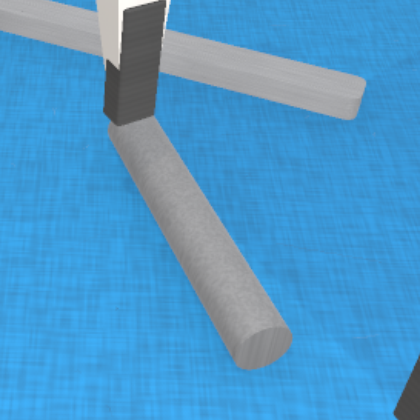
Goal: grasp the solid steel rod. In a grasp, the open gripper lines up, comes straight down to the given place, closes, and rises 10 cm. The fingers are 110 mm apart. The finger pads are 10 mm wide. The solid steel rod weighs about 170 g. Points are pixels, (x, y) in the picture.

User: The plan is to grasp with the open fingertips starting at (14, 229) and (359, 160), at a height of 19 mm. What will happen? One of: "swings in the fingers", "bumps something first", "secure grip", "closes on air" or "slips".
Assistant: closes on air
